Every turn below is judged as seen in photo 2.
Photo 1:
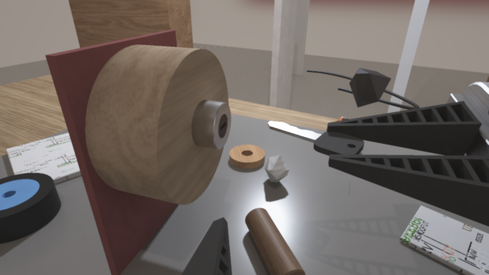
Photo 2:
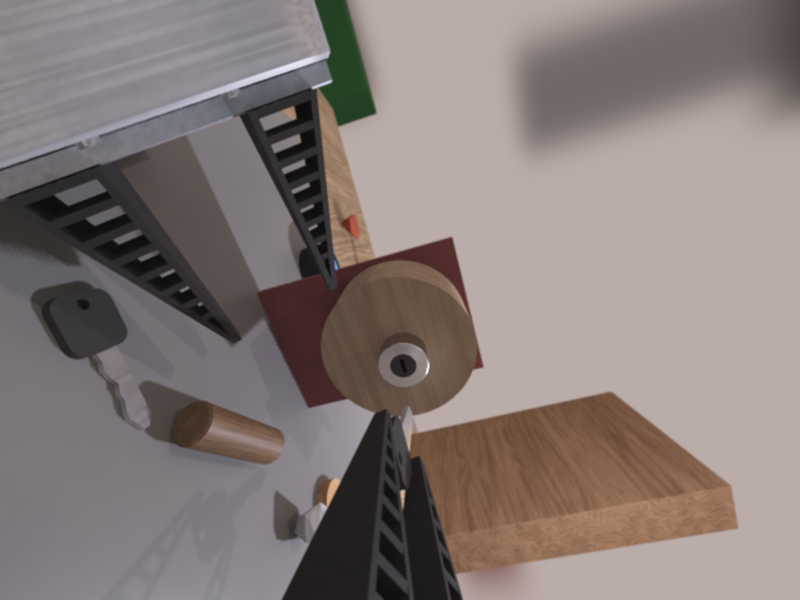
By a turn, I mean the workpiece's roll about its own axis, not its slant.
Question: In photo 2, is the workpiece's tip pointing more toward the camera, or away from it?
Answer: away
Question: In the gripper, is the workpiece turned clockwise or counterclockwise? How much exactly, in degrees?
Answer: clockwise, 11 deg
